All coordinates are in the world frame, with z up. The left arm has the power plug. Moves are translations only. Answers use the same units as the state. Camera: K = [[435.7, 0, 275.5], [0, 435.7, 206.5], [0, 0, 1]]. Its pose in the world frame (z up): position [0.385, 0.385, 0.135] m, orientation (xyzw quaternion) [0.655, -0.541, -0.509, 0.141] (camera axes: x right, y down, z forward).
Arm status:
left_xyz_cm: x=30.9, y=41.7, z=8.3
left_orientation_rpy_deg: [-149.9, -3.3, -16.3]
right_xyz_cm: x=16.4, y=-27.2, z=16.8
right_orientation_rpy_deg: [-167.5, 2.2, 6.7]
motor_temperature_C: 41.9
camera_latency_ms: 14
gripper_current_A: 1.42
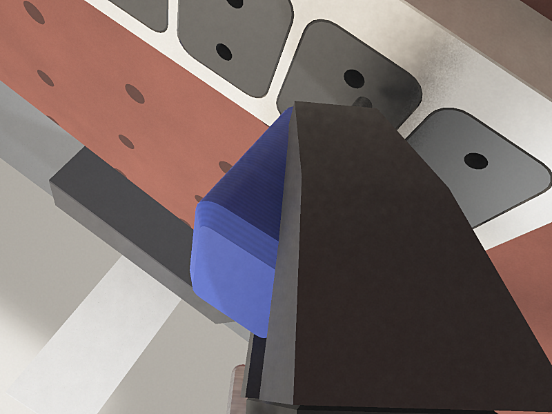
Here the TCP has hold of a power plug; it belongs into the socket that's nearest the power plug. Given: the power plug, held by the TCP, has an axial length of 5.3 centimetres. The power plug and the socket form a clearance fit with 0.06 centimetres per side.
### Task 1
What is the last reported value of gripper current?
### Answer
1.42 A
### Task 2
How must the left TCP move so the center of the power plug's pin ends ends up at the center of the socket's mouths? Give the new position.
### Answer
x=31.2, y=42.3, z=7.7
